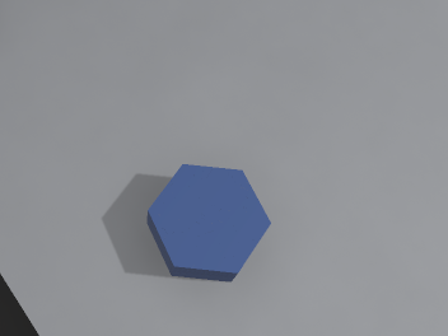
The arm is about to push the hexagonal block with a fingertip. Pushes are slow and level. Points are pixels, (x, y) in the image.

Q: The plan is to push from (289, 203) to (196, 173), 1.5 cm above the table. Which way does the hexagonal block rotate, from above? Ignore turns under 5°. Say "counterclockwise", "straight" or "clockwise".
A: counterclockwise
